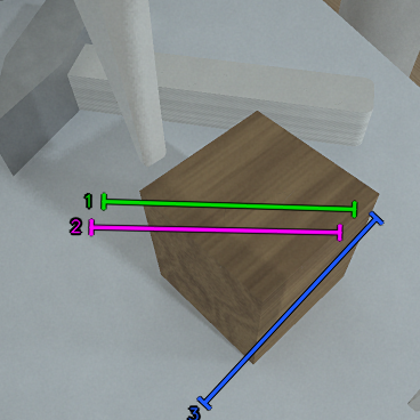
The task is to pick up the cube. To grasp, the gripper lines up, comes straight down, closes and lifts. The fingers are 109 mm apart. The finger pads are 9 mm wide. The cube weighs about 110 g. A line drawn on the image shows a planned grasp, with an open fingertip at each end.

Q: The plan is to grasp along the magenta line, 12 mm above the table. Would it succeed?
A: No.
